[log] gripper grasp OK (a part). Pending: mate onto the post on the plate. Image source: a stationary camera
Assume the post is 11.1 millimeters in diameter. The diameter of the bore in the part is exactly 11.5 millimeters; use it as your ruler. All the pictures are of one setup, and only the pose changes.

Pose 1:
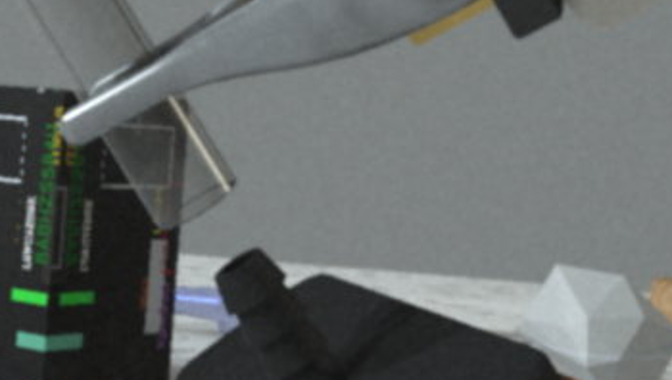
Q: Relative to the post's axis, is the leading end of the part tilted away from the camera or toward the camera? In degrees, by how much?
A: 0.4 degrees away
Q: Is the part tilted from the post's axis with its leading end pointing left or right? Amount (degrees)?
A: 1.2 degrees left
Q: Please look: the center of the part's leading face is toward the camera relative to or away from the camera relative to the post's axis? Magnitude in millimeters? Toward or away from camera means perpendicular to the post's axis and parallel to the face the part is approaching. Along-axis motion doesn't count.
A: 0.1 mm away
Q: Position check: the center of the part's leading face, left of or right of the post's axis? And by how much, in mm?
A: 0.0 mm
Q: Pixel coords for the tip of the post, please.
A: (237, 263)
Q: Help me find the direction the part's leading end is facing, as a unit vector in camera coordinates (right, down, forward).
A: [0.51, 0.85, 0.12]

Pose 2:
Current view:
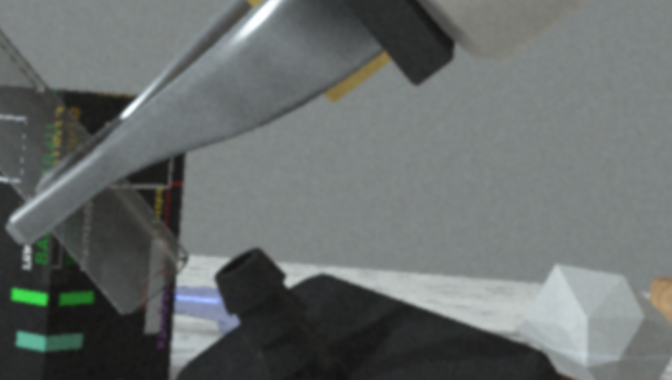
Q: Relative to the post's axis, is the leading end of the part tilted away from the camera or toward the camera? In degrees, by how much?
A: 1.7 degrees toward
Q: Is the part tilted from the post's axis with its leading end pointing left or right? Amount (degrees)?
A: 6.7 degrees right
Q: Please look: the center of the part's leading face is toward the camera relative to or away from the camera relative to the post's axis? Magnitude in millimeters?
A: 5.8 mm away
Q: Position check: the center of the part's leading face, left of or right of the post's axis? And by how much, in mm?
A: 12.4 mm left
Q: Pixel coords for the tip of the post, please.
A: (237, 263)
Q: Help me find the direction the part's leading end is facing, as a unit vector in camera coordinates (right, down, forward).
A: [0.63, 0.77, 0.10]
